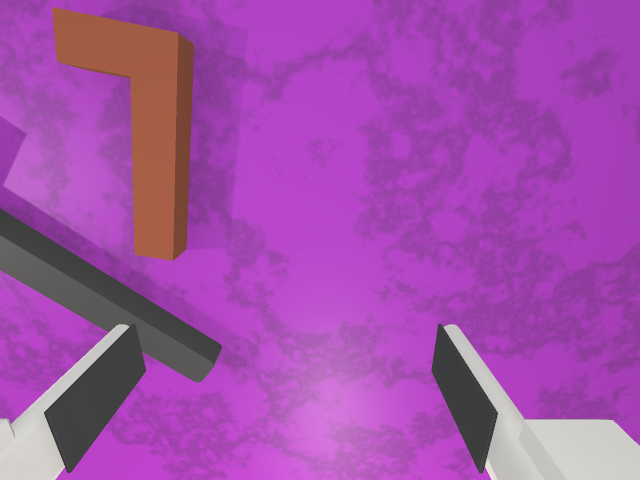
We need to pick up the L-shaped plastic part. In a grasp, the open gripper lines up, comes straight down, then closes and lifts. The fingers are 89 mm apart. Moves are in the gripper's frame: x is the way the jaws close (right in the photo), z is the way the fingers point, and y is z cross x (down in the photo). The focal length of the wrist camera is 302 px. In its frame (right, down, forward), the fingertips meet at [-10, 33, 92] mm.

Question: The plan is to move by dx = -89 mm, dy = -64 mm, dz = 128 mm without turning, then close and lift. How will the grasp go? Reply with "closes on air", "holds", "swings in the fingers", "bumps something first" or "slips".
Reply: holds

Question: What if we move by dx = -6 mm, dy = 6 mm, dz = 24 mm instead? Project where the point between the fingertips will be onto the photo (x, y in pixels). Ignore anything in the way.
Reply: [278, 320]

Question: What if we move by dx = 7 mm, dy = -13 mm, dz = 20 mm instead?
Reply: [312, 278]

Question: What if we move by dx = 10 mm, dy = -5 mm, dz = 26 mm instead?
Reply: [319, 291]

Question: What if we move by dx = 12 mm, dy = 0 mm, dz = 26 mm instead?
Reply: [326, 302]
